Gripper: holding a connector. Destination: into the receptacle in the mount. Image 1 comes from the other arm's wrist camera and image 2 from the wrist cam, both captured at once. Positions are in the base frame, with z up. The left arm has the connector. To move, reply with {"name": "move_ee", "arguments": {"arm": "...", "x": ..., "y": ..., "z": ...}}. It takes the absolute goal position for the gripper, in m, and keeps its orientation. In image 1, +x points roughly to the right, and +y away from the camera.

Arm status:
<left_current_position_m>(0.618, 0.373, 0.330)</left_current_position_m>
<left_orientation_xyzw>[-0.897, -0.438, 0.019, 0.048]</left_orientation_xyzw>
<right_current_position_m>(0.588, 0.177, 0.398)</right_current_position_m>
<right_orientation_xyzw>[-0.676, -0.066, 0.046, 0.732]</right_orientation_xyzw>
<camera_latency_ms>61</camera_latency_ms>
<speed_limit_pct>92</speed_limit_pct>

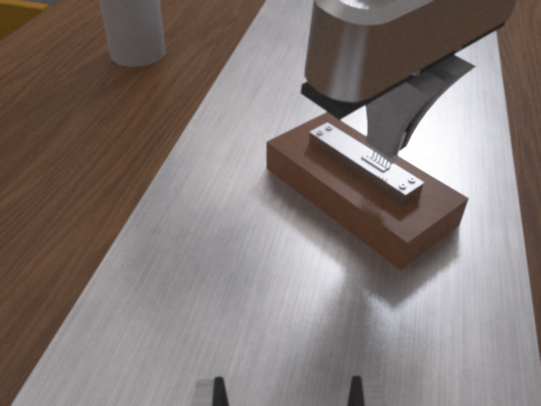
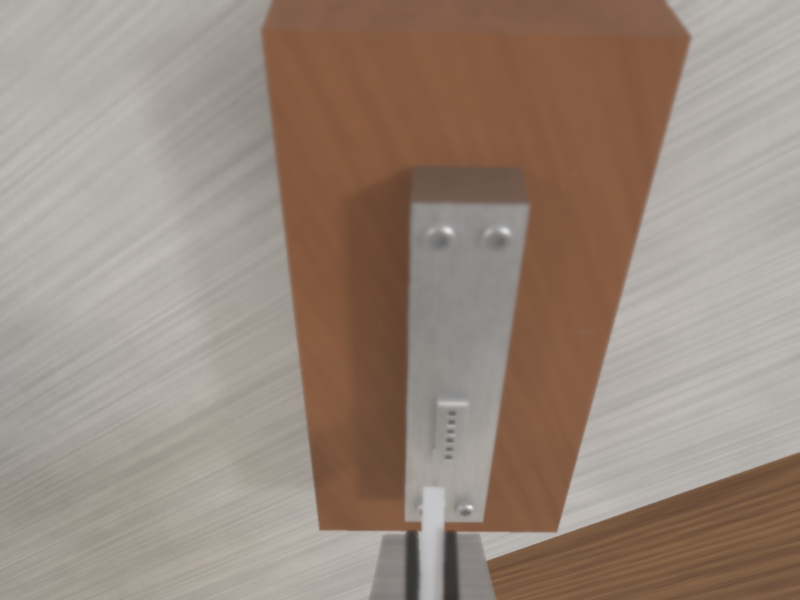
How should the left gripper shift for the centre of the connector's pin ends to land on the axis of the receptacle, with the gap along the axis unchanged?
{"name": "move_ee", "arguments": {"arm": "left", "x": 0.615, "y": 0.379, "z": 0.330}}
